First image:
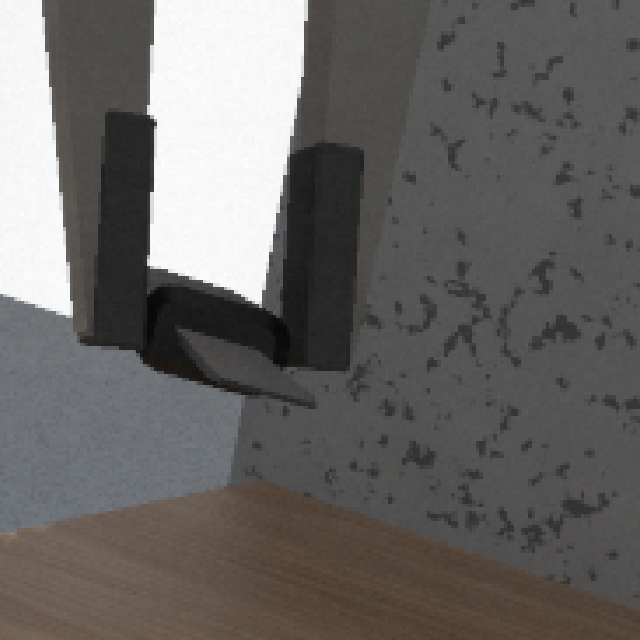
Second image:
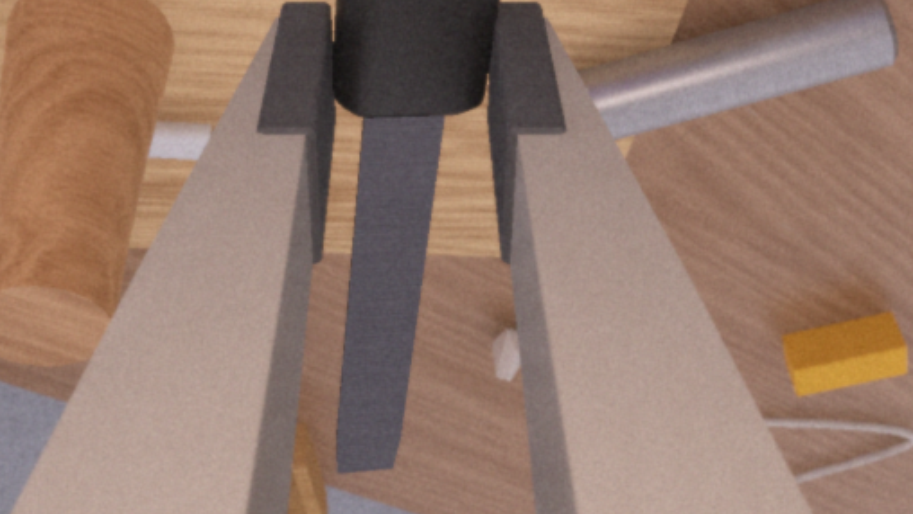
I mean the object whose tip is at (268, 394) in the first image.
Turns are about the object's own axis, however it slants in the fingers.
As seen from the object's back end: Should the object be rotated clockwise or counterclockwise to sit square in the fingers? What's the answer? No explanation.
clockwise

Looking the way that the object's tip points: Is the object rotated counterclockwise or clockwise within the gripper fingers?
counterclockwise

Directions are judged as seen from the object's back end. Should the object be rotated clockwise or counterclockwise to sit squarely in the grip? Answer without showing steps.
clockwise

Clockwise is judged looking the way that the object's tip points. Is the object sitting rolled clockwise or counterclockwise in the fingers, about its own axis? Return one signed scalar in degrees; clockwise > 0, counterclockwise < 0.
-10
